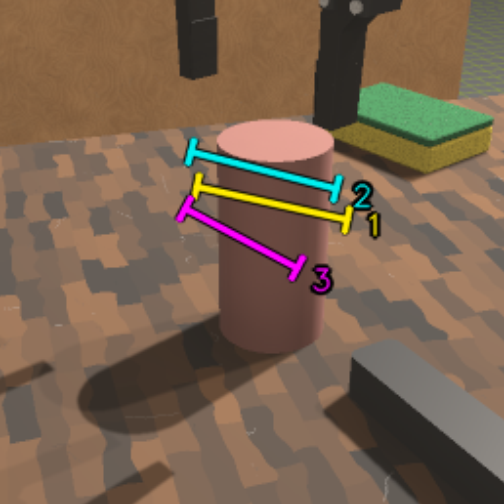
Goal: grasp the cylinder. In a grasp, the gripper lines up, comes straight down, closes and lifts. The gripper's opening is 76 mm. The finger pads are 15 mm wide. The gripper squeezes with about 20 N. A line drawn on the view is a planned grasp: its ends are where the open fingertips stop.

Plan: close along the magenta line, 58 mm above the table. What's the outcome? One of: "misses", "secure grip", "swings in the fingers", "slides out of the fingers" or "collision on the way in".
slides out of the fingers
